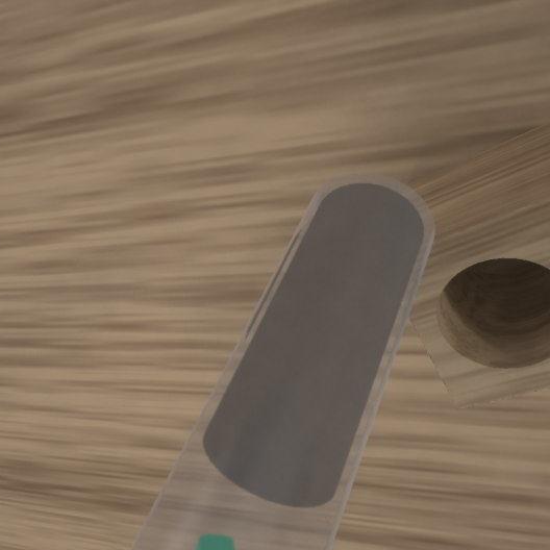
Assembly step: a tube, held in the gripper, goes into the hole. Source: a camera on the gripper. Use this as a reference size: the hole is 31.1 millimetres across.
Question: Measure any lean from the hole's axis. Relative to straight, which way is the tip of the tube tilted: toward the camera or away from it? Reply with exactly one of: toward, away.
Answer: toward

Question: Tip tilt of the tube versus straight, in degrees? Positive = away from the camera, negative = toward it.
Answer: -17°

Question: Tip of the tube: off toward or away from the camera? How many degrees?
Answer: Toward, 17°

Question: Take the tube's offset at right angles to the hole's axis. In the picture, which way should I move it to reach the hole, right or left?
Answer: right

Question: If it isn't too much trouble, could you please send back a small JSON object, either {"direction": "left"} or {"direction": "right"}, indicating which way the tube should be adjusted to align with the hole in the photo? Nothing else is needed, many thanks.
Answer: {"direction": "right"}

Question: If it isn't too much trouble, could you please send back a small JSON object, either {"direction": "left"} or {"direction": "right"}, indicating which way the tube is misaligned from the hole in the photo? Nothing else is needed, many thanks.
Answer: {"direction": "left"}

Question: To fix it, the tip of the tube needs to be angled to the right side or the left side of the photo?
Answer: It needs to be angled to the left side.

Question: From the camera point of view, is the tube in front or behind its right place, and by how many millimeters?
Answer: In front, 25.3 mm
